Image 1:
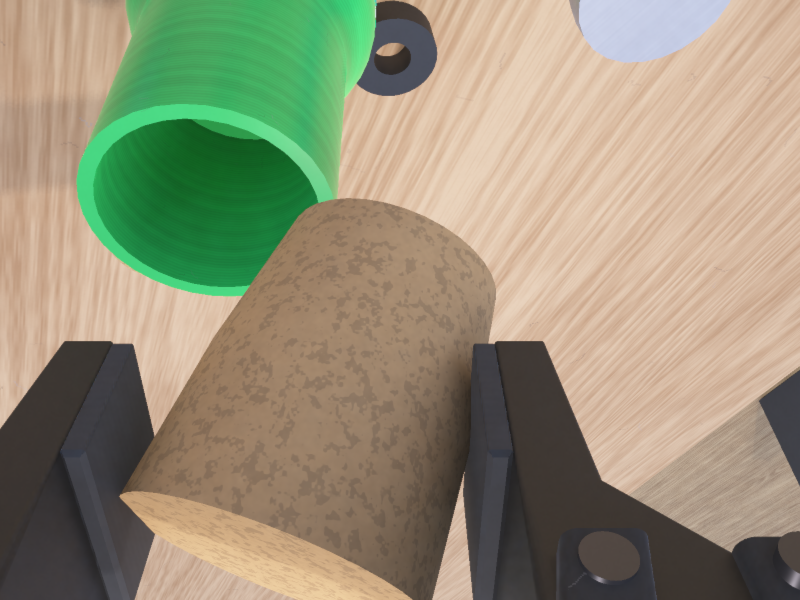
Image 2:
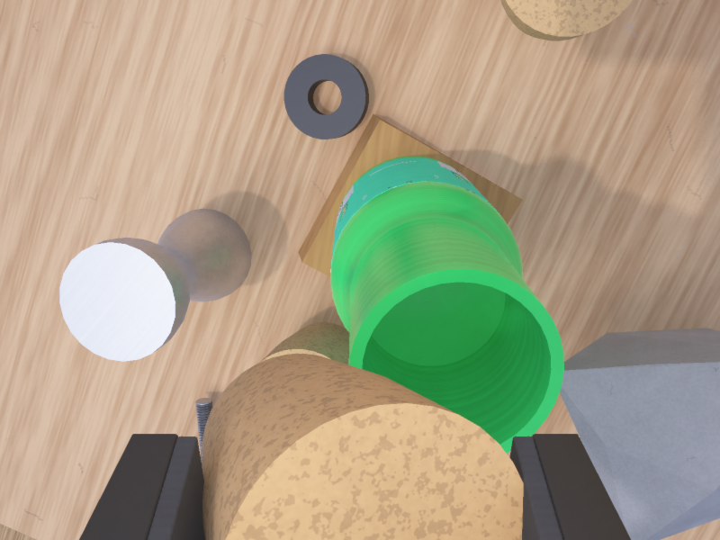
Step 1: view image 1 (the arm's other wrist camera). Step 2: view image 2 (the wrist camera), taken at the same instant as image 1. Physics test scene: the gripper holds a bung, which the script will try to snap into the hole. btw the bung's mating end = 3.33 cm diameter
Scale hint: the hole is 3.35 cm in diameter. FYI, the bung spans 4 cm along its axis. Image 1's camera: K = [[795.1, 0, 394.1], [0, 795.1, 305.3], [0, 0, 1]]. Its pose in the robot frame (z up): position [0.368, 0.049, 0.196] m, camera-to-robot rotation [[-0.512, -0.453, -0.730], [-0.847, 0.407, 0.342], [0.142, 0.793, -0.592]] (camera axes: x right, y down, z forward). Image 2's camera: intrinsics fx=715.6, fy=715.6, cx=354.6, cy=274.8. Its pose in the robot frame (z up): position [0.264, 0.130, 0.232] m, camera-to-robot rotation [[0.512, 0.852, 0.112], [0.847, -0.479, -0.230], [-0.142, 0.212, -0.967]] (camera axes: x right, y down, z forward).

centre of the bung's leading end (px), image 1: [391, 271]
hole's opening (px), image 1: [208, 211]
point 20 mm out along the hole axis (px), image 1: [185, 312]
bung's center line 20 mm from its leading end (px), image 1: [337, 402]
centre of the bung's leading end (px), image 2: [293, 442]
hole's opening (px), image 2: [456, 372]
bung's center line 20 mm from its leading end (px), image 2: [330, 492]
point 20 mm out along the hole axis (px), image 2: [474, 428]
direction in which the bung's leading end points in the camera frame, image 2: [-0.32, -0.11, 0.94]
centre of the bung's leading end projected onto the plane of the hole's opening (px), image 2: [301, 394]
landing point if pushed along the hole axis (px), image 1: [392, 189]
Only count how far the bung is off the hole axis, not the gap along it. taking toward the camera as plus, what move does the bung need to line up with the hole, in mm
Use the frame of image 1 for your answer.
-9.2 mm
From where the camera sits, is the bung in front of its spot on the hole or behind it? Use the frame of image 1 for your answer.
in front
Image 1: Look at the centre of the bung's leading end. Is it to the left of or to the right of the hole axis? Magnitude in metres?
0.0263 m right
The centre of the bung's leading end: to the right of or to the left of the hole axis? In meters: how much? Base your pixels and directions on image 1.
0.0263 m right
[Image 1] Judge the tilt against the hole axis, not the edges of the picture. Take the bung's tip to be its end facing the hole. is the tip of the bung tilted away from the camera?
no
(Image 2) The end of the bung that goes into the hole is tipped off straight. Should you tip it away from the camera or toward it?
toward
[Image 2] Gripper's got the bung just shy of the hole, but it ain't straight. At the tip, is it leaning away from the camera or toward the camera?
Away
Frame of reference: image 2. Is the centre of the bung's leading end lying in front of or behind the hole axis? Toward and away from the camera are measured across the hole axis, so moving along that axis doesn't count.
behind
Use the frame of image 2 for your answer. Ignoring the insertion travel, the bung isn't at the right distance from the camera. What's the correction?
Bring it closer to the camera.
